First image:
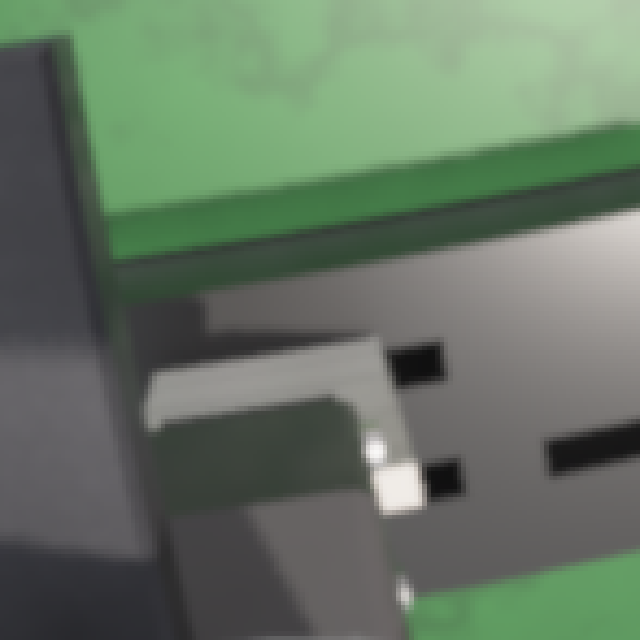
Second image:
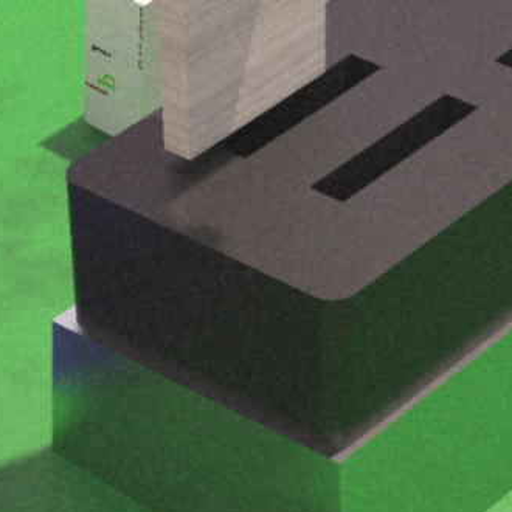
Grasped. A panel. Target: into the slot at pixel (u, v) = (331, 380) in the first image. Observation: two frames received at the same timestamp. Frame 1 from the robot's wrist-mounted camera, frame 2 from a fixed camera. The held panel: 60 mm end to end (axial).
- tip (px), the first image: [268, 372]
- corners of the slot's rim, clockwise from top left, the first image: [212, 378], [442, 339], [449, 380], [220, 420]
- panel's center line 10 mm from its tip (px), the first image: [269, 390]
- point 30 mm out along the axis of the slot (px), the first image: [340, 440]
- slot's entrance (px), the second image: [299, 104]
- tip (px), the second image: [246, 110]
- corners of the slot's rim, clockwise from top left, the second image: [212, 144], [350, 53], [383, 67], [245, 158]
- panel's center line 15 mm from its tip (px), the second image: [244, 38]
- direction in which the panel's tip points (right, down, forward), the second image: [-0.01, 0.78, 0.62]
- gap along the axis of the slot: 2.2 mm
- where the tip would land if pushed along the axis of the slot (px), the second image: [246, 120]
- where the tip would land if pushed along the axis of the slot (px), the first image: [268, 368]
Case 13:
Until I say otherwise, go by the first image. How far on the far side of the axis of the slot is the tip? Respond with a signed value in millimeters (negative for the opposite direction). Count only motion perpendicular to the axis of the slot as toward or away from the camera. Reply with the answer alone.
-3.2
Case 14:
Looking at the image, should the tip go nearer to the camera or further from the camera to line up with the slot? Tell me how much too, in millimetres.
3.2 mm further
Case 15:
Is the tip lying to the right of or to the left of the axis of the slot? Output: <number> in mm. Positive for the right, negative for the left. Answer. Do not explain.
-10.3
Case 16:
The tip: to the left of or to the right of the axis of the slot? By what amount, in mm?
10.3 mm left
